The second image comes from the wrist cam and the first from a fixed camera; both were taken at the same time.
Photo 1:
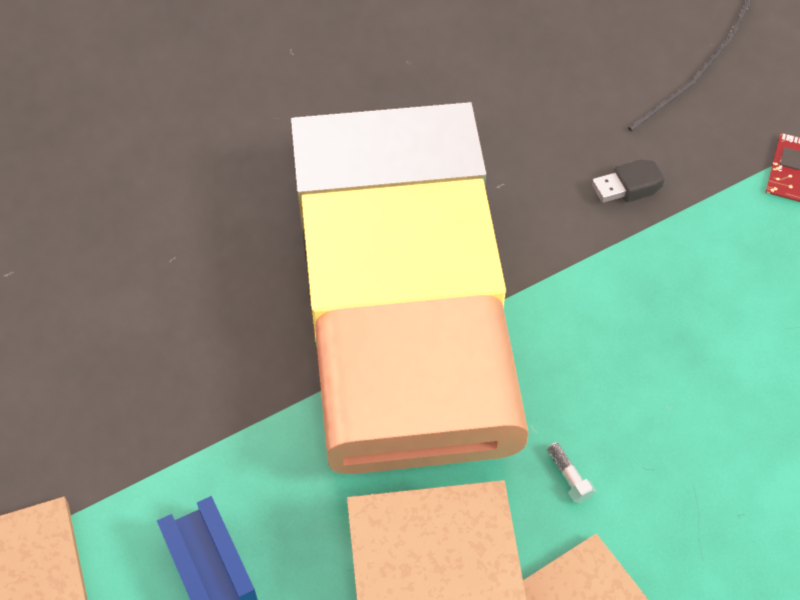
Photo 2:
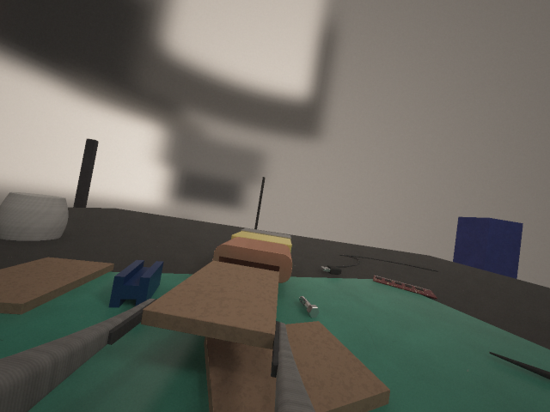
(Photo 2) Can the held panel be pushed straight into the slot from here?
Yes. It's lined up and straight, so guide it straight in.
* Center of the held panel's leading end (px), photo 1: (425, 492)
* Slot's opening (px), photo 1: (420, 453)
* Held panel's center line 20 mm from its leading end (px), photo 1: (432, 542)
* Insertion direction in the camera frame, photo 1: [-0.12, -0.82, 0.56]
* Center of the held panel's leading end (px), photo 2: (245, 269)
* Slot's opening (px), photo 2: (248, 264)
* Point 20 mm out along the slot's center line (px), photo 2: (244, 271)
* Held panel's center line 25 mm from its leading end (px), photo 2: (238, 280)
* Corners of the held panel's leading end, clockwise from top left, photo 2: (213, 260), (279, 271), (278, 279), (211, 268)
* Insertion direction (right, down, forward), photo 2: [0.04, 0.04, 1.00]
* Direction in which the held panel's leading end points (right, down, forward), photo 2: [0.04, 0.03, 1.00]
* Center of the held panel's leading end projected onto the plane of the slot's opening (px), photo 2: (248, 264)
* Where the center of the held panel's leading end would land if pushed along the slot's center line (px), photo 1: (420, 453)
